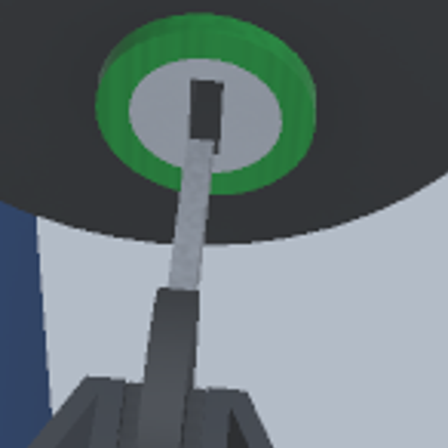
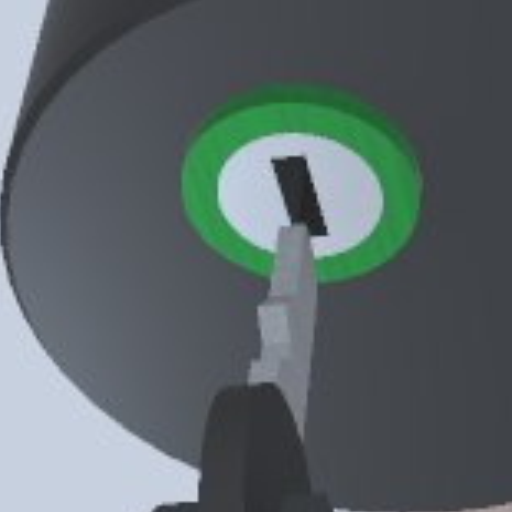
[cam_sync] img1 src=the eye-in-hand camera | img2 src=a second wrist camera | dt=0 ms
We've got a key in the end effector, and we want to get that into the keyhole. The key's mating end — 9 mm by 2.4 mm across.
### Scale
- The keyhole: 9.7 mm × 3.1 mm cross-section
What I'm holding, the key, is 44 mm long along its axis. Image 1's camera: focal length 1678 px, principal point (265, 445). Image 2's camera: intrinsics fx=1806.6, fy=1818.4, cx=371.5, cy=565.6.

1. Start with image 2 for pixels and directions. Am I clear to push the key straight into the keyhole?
Yes. It's lined up and straight, so guide it straight in.
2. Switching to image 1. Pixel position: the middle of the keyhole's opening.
(205, 117)
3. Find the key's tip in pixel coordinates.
(201, 151)
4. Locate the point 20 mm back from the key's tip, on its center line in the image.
(180, 312)
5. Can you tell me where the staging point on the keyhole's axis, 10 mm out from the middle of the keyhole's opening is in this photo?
(196, 192)
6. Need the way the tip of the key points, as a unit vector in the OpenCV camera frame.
[0.07, -0.81, 0.58]
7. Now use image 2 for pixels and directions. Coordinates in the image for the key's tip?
(295, 236)
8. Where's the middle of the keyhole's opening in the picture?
(300, 197)
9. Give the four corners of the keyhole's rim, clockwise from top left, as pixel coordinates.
(270, 158), (304, 154), (328, 235), (295, 238)
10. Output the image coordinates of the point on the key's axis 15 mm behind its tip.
(281, 364)
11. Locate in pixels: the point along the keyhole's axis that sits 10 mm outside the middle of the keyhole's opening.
(290, 278)
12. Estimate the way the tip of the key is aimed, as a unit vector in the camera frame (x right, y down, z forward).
[0.06, -0.81, 0.58]
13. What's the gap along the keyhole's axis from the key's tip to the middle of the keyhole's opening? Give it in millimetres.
4.7 mm
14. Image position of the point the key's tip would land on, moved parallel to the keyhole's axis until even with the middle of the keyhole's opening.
(300, 198)
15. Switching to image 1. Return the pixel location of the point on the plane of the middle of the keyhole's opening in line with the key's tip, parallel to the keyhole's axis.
(205, 116)
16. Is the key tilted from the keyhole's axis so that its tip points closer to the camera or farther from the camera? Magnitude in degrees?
0.0 deg
